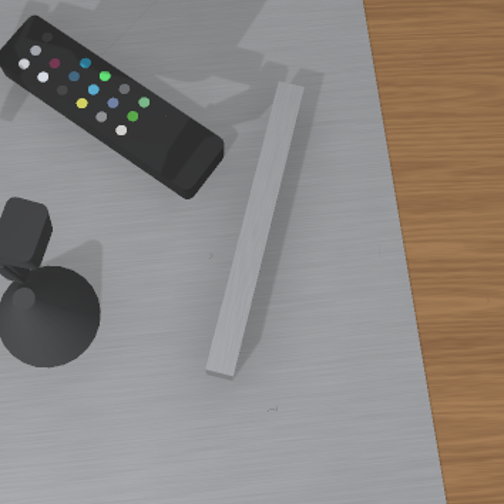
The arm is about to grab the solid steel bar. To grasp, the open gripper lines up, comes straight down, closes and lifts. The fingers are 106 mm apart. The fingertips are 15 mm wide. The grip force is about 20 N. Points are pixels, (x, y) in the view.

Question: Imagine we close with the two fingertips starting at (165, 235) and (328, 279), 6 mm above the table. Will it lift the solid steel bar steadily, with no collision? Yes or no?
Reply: Yes
